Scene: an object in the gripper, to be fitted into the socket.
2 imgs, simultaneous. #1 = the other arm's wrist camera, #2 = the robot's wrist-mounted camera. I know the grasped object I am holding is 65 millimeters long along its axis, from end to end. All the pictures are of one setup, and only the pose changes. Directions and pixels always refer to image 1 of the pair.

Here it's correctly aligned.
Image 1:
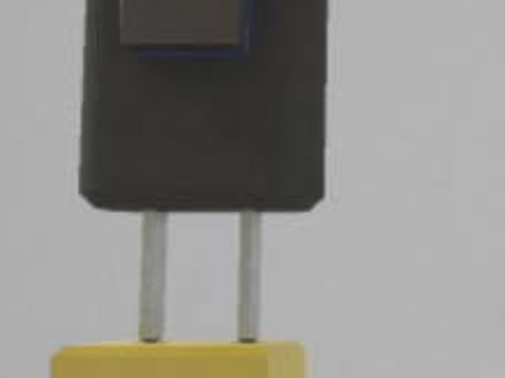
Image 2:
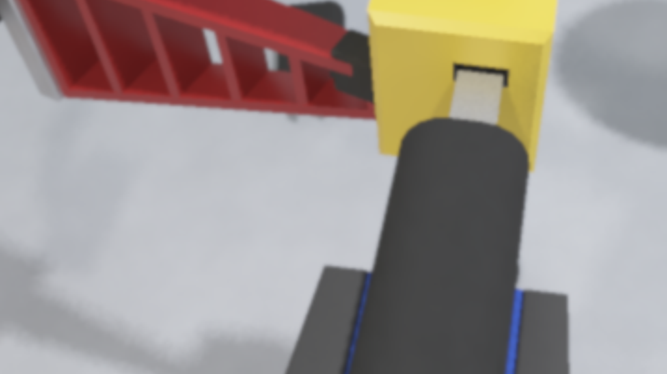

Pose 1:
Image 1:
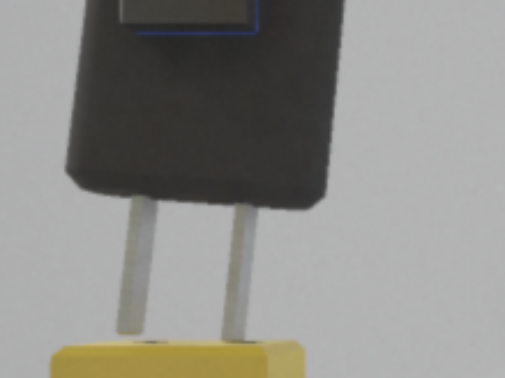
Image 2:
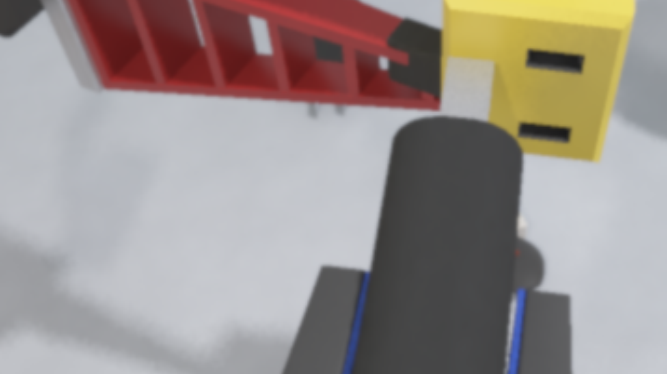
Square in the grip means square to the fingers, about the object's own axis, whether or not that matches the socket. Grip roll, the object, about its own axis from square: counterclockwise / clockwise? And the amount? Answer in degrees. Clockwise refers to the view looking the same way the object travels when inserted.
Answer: 0 degrees
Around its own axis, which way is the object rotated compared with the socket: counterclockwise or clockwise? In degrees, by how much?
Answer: 0 degrees
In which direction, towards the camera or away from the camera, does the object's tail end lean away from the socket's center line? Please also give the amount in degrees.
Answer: 0 degrees
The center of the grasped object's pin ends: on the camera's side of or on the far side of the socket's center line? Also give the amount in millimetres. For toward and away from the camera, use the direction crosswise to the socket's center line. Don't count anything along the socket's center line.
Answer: Camera's side, 11.1 mm
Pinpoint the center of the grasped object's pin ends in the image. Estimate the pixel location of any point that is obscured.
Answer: (181, 339)
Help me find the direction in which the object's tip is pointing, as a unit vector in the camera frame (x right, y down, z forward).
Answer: [-0.07, 0.99, -0.14]

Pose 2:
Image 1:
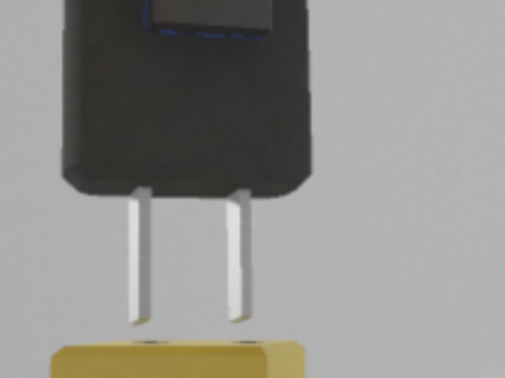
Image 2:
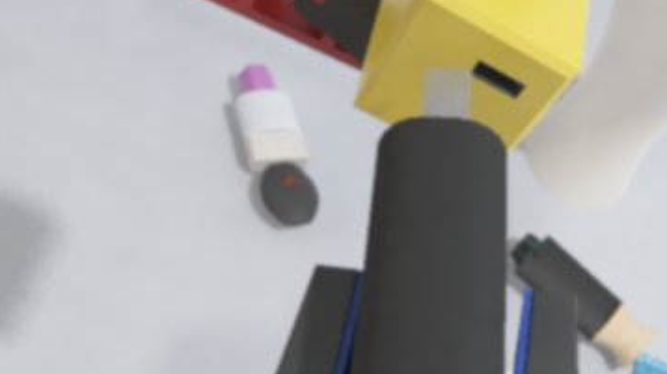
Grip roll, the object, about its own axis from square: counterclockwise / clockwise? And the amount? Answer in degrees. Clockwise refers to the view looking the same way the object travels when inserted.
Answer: Counterclockwise, 1 degree
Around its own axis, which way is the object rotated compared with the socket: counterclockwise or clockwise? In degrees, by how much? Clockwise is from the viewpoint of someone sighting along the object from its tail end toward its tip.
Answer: Counterclockwise, 27 degrees
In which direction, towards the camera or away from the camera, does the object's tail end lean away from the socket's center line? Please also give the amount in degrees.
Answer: Away, 6 degrees
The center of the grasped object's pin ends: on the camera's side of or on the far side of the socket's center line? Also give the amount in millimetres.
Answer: Camera's side, 4.2 mm
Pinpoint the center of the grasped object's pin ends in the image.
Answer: (191, 322)
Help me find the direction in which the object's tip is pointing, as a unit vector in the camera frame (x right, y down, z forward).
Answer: [0.06, 0.98, -0.19]

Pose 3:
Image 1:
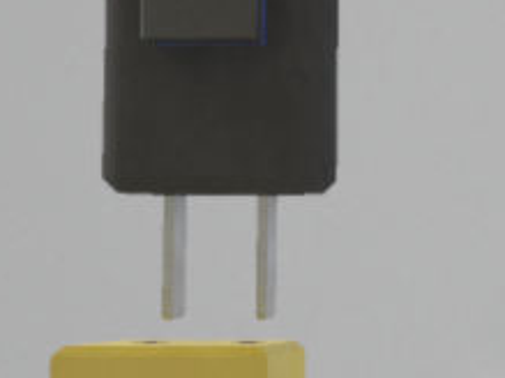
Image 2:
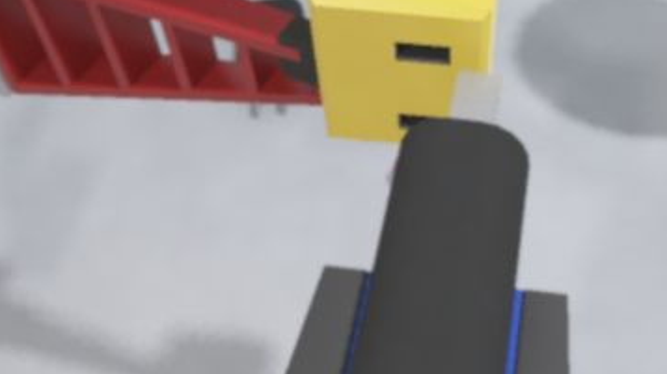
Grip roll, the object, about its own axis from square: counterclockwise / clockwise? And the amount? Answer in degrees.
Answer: 0 degrees
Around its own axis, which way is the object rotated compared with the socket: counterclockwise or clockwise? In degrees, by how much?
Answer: 0 degrees
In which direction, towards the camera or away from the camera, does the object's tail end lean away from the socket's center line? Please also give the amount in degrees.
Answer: Towards, 2 degrees
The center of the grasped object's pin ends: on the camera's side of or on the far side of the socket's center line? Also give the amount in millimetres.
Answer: Far side, 8.1 mm
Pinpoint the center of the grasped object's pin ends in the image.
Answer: (219, 318)
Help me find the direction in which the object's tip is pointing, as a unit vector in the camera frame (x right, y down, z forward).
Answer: [0.00, 1.00, -0.07]

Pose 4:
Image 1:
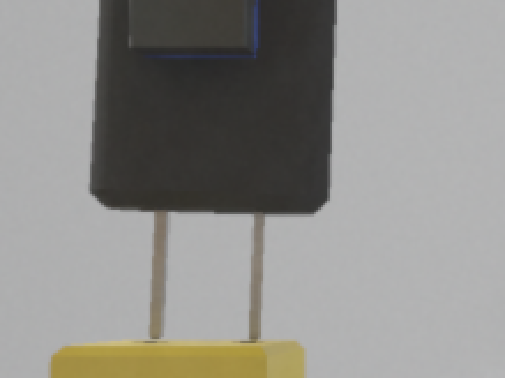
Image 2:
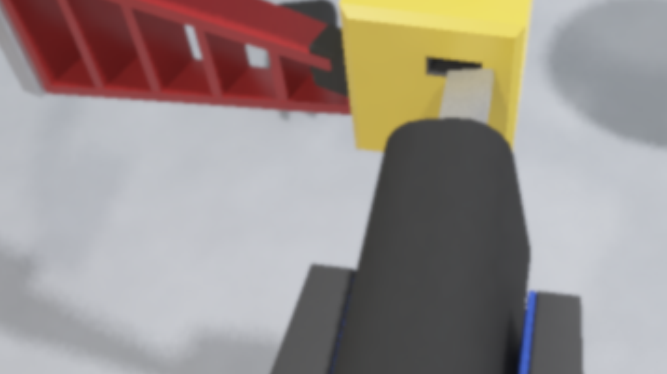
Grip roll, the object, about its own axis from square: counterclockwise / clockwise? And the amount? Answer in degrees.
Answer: Counterclockwise, 12 degrees
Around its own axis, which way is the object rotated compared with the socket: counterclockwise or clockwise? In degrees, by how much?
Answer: Counterclockwise, 12 degrees
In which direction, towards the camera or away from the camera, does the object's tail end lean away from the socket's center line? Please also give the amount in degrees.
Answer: 0 degrees
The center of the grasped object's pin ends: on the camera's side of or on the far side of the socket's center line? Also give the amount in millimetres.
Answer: Far side, 3.8 mm
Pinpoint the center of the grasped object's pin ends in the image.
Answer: (205, 339)
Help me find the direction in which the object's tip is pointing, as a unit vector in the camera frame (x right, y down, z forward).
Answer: [-0.02, 0.99, -0.11]

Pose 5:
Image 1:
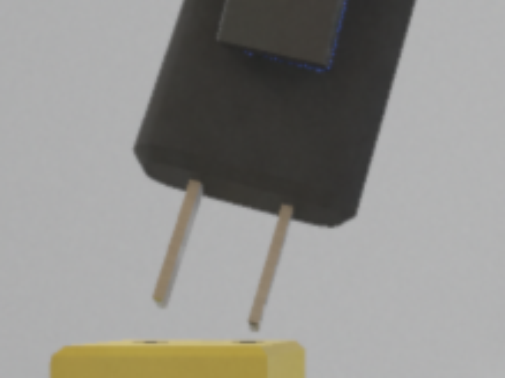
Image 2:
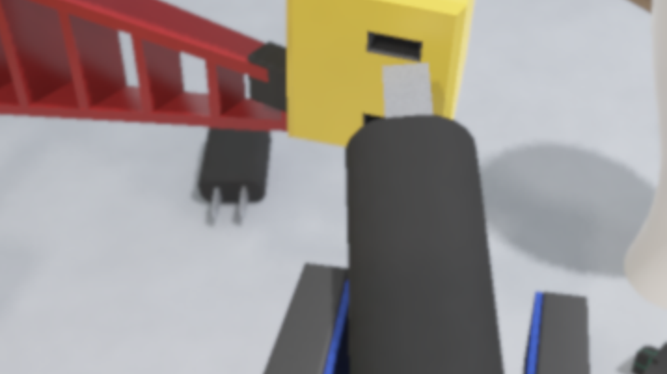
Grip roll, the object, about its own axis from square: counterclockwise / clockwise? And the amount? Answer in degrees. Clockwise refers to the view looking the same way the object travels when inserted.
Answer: Counterclockwise, 4 degrees
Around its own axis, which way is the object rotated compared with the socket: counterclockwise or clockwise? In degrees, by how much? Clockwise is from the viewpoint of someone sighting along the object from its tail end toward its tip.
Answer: Counterclockwise, 10 degrees
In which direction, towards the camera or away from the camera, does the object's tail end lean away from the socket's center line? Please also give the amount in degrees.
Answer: Away, 9 degrees
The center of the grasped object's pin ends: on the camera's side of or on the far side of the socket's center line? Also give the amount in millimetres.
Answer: Far side, 3.2 mm
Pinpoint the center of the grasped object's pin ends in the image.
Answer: (205, 316)
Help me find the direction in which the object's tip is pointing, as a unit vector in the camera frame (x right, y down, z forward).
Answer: [-0.22, 0.93, -0.31]
